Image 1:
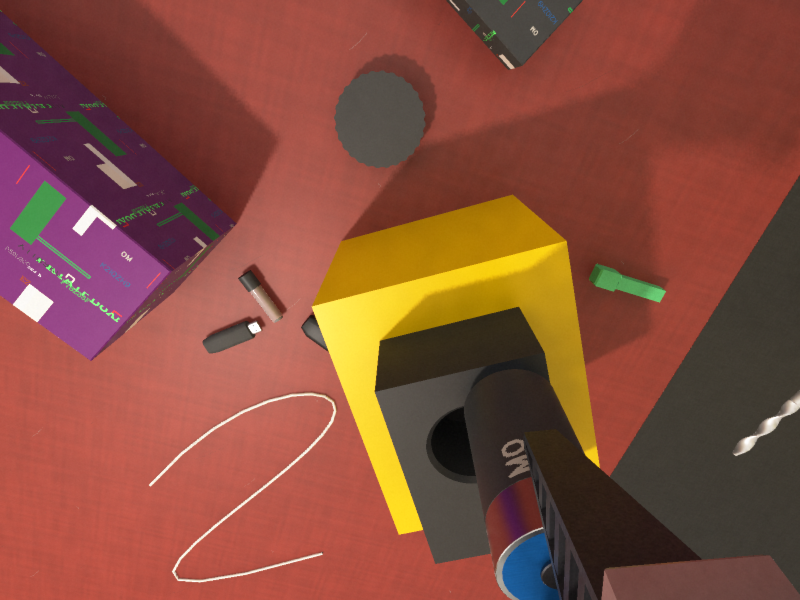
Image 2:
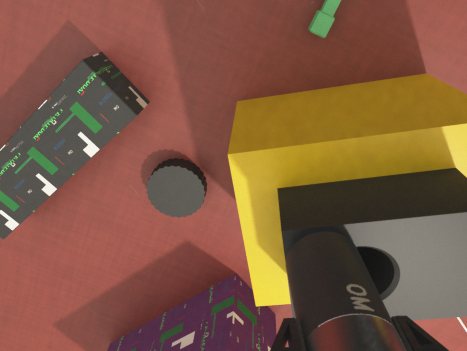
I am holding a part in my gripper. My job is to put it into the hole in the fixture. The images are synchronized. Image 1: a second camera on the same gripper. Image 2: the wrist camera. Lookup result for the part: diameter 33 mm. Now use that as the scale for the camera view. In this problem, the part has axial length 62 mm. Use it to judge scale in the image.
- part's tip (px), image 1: [509, 406]
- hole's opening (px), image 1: [475, 445]
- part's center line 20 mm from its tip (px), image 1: [523, 447]
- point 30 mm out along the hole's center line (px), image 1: [488, 507]
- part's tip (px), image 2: [321, 261]
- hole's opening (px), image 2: [358, 278]
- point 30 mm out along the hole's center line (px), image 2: [376, 330]
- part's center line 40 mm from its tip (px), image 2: [346, 334]
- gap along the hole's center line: 4 mm
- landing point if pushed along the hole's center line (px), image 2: [320, 255]
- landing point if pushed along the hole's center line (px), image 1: [507, 400]

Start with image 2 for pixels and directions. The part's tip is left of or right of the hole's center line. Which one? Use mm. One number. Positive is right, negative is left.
-14

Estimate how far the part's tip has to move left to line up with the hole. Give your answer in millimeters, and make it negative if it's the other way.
-14

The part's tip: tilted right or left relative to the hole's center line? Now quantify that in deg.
left, 4 degrees

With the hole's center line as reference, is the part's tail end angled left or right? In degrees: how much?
right, 4 degrees

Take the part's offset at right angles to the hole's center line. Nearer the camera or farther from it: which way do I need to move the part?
Farther from it.

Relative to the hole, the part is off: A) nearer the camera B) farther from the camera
A
